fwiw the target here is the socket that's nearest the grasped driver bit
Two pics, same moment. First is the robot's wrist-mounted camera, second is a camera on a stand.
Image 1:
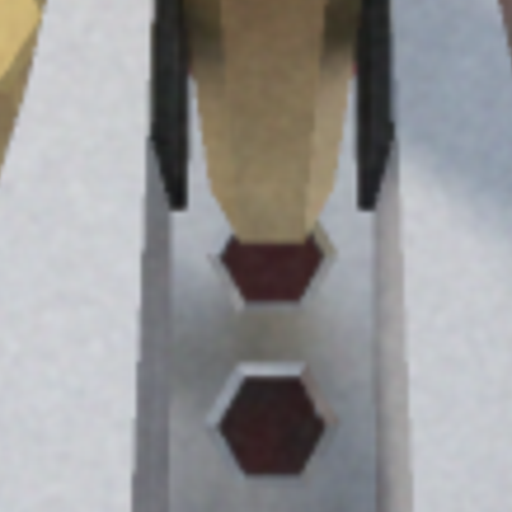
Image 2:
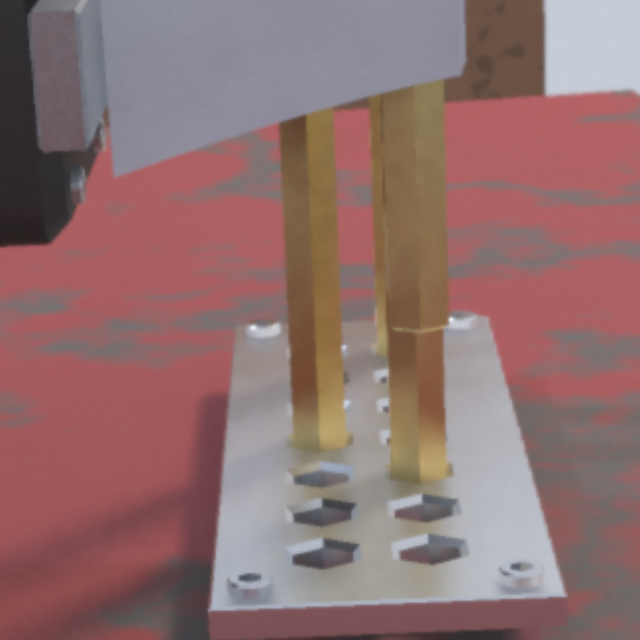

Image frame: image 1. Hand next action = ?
It's lined up and straight, so push it straight in.
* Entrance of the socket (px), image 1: (272, 254)
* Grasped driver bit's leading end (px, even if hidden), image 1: (271, 190)
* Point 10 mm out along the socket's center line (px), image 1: (272, 233)
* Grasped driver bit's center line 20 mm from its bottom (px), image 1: (272, 126)
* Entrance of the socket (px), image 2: (424, 508)
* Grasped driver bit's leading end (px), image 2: (419, 325)
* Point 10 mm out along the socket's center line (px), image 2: (422, 443)
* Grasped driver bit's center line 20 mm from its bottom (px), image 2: (415, 186)
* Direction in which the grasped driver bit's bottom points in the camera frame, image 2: [0.04, 0.94, 0.33]
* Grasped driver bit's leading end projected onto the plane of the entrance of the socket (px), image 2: (424, 508)
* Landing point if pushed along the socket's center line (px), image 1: (271, 254)
